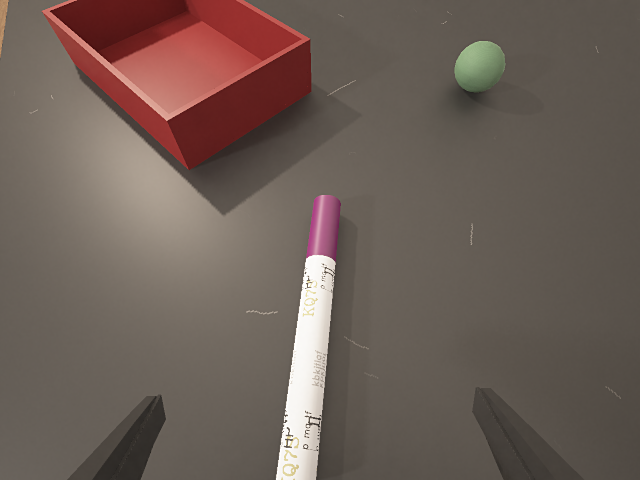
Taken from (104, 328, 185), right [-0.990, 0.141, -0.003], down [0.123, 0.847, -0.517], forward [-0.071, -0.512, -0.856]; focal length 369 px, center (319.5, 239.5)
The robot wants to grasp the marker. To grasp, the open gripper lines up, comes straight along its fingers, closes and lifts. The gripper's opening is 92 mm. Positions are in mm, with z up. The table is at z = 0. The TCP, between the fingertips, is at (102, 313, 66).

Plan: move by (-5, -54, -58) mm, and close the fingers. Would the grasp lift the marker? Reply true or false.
true
